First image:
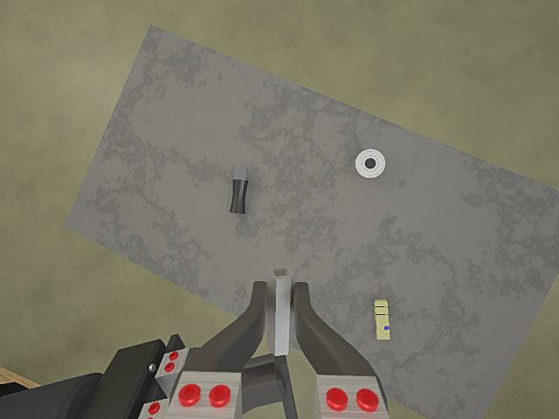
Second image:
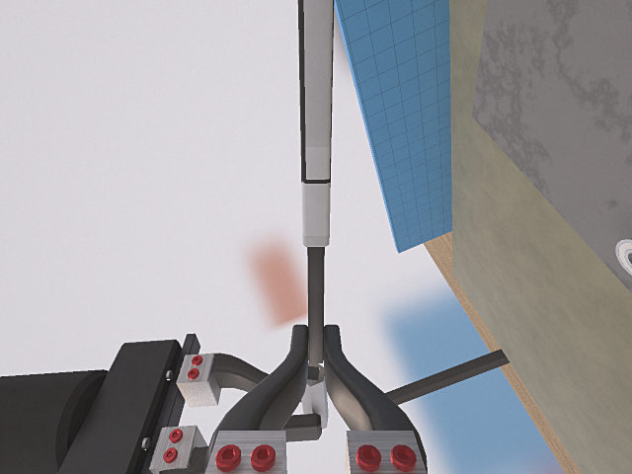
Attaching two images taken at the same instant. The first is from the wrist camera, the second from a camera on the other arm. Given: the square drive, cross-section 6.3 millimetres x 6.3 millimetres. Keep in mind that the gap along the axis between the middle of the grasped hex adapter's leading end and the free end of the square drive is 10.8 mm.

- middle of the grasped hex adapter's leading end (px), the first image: [279, 346]
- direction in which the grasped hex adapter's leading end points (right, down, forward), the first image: [-0.02, 0.95, 0.32]
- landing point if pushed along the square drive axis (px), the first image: [282, 362]
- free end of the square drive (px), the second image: [315, 358]
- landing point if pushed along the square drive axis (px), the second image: [311, 355]
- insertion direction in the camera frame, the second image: [0.00, -0.90, -0.44]

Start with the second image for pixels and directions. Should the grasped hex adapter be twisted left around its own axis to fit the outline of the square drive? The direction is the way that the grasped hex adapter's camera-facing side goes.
no

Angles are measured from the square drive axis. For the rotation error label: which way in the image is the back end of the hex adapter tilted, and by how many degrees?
Right, 3°

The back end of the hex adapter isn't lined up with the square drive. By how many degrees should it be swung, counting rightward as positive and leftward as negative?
-3°
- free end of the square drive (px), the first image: [279, 359]
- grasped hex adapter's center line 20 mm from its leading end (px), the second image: [314, 396]

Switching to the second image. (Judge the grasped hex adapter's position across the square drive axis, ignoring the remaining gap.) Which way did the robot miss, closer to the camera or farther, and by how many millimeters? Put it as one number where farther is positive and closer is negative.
+1 mm

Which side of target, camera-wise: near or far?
Far.
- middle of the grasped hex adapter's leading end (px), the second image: [311, 373]

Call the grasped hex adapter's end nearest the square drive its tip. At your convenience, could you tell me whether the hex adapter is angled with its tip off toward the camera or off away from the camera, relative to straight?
Toward

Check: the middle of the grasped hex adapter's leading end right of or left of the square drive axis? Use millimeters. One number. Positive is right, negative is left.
-2

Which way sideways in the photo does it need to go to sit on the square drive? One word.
right
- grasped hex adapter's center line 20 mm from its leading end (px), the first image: [280, 314]
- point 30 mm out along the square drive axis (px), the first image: [270, 315]

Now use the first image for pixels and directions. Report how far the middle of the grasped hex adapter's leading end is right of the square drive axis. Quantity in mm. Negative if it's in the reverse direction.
1

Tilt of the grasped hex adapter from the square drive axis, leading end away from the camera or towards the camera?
towards

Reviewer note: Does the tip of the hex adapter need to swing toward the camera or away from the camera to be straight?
The tip needs to swing 2° away from the camera.
